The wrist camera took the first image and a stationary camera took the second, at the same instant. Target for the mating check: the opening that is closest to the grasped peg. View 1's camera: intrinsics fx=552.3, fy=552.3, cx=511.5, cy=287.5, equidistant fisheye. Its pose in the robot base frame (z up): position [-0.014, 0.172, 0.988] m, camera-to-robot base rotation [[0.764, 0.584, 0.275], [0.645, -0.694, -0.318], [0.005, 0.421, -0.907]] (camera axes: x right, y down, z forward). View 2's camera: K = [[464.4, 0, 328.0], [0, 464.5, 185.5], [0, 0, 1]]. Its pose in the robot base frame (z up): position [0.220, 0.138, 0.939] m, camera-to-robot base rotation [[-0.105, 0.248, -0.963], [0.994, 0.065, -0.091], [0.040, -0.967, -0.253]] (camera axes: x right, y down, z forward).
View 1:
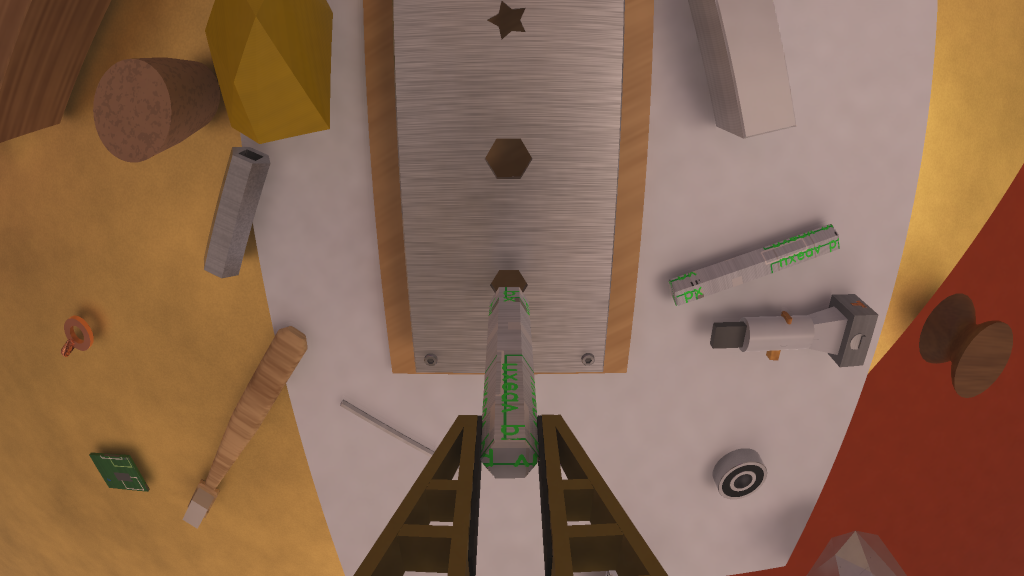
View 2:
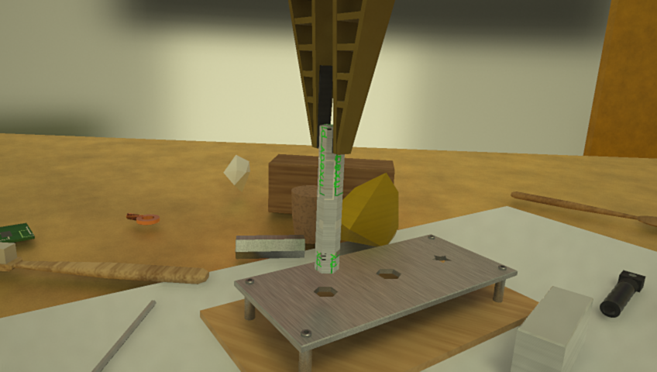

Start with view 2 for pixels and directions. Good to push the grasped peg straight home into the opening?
Yes. It's lined up and straight, so push it straight in.
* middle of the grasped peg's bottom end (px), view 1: [509, 301]
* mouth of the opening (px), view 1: [508, 285]
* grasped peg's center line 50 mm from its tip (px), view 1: [509, 413]
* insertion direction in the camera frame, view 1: [-0.01, -0.42, 0.91]
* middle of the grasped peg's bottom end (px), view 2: [326, 269]
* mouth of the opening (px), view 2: [325, 291]
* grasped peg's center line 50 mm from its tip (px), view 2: [331, 159]
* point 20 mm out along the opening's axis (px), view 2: [327, 250]
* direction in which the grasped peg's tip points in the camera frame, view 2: [-0.04, 0.97, 0.25]
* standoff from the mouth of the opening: 11.1 mm
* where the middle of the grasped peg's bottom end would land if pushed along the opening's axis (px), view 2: [325, 291]
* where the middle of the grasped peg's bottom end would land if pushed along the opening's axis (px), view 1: [509, 285]
